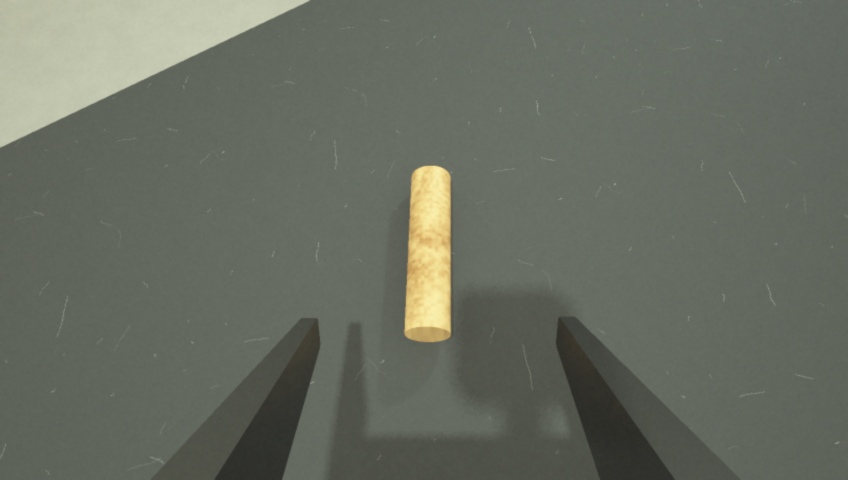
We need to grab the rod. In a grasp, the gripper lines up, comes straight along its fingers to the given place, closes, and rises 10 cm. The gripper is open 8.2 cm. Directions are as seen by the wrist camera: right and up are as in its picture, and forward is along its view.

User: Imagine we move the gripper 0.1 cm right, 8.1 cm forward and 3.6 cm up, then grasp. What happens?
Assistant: It's held firmly, and lifts cleanly.

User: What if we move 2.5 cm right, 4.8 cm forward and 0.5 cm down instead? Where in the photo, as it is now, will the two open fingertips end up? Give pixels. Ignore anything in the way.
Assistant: (398, 321) and (584, 321)

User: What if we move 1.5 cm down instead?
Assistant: (319, 374) and (556, 373)
